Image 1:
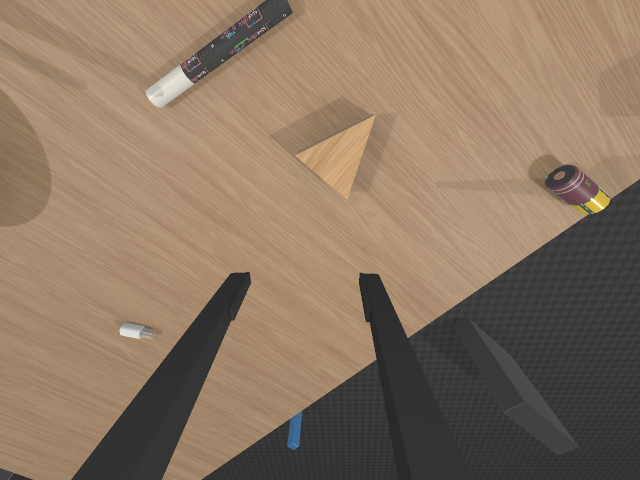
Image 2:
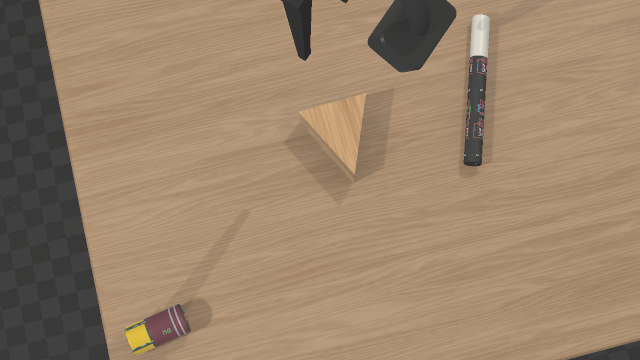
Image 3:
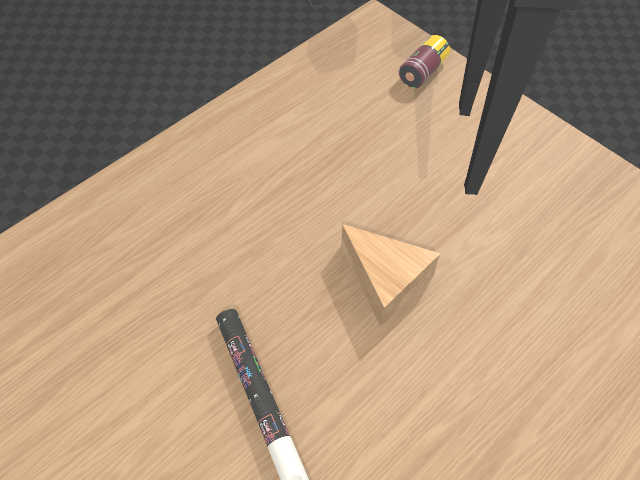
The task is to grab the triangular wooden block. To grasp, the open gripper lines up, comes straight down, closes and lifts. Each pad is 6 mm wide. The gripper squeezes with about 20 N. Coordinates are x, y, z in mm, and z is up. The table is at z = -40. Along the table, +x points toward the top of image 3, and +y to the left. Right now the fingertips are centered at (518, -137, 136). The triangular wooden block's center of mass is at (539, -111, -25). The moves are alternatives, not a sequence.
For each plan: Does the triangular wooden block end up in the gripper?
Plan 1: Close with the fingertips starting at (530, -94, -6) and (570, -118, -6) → No
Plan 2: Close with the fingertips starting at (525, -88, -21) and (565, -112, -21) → Yes
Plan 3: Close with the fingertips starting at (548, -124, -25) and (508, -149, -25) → No
